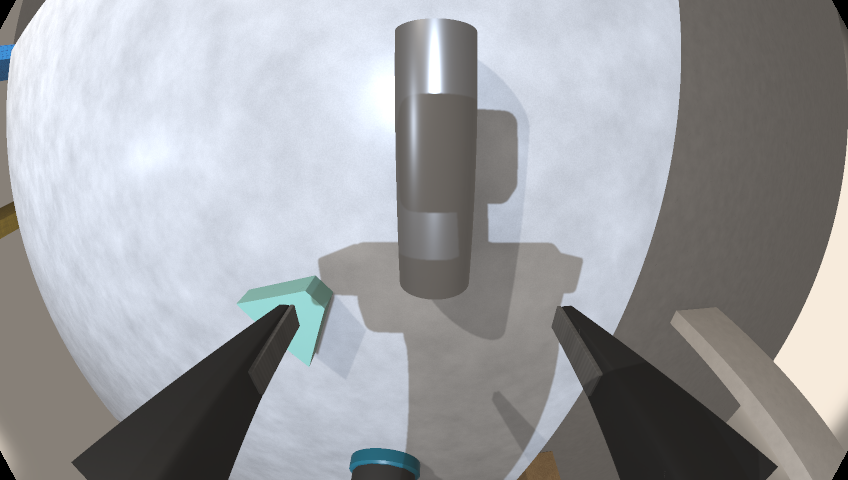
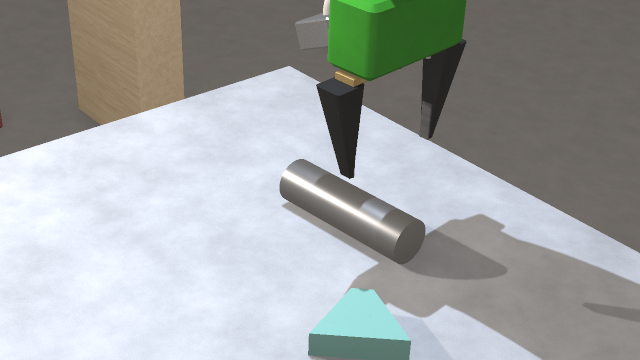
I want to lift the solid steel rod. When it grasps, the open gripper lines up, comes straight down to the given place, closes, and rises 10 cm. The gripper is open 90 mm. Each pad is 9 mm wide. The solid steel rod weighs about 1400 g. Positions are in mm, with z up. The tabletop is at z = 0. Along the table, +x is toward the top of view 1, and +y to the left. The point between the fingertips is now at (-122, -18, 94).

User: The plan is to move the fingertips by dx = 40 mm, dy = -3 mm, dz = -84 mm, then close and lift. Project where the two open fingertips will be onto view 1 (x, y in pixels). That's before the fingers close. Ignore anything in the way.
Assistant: (350, 164) and (510, 165)

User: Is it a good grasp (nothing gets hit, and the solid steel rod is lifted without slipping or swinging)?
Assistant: Yes.
